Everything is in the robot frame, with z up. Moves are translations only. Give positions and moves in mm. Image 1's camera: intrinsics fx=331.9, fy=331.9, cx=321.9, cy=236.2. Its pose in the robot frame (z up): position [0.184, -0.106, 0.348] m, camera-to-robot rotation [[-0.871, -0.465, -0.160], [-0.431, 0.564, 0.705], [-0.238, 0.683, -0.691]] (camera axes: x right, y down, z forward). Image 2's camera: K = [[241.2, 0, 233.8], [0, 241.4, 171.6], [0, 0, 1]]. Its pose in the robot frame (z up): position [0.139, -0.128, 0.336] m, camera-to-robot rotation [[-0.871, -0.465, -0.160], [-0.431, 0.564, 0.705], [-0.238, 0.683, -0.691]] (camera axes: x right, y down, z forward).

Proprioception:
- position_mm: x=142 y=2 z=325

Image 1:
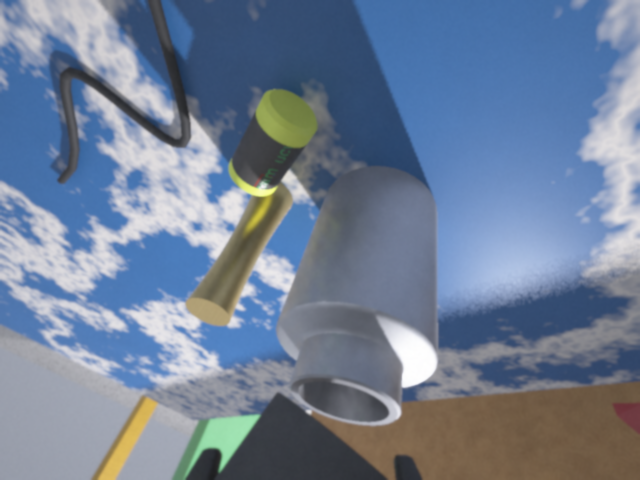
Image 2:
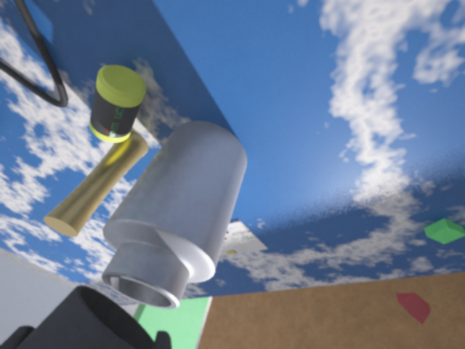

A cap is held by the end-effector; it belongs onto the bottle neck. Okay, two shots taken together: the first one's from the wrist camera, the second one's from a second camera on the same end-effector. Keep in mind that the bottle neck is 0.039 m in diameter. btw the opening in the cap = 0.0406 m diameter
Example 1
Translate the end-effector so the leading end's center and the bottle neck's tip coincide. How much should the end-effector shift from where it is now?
x=-3 y=6 z=-13
